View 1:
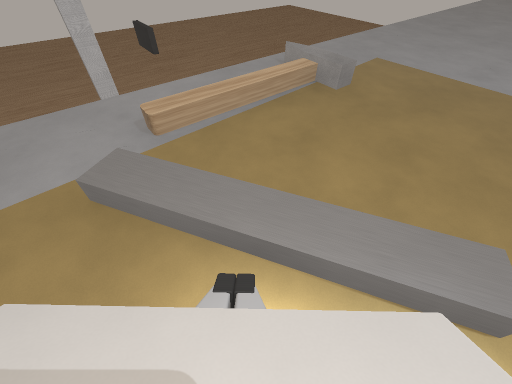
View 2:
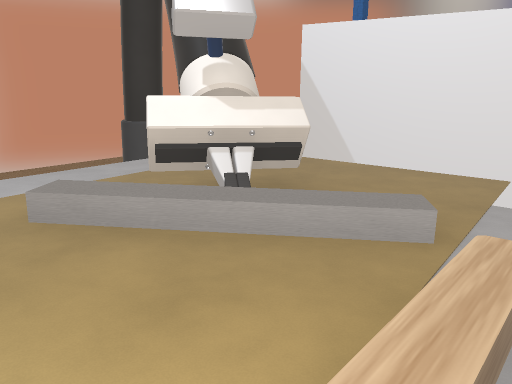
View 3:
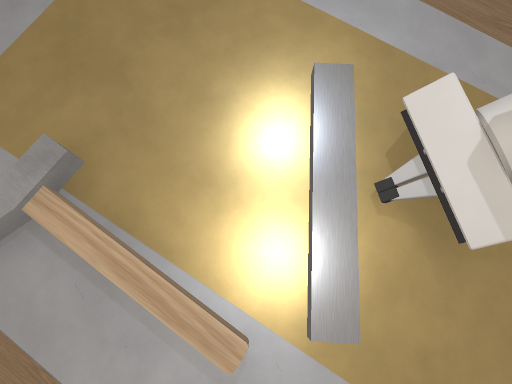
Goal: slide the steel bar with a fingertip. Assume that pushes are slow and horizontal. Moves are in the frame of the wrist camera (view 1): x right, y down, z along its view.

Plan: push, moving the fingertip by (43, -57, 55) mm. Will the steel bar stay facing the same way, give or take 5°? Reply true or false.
false

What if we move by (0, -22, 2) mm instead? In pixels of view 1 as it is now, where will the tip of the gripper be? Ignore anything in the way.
(236, 244)

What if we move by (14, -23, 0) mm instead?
(262, 244)

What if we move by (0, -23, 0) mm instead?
(236, 243)

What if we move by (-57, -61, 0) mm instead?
(129, 171)
